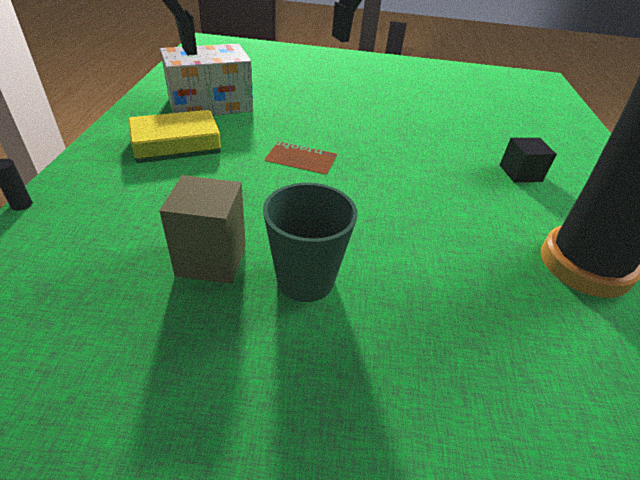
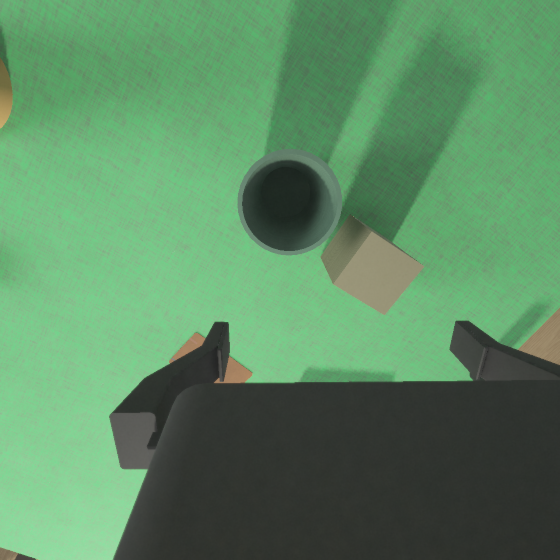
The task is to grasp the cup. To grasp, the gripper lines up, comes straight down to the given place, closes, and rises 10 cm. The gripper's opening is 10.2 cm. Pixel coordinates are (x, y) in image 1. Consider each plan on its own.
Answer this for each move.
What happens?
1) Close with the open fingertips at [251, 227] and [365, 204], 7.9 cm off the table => It's held firmly, and lifts cleanly.
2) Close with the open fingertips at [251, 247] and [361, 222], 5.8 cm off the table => It's held firmly, and lifts cleanly.
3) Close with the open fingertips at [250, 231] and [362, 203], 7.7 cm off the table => It's held firmly, and lifts cleanly.
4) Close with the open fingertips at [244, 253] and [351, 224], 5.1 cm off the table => It's held firmly, and lifts cleanly.
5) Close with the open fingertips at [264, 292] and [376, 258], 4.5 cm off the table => It slips out as the fingers close.
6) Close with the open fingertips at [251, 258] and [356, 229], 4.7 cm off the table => It's held firmly, and lifts cleanly.
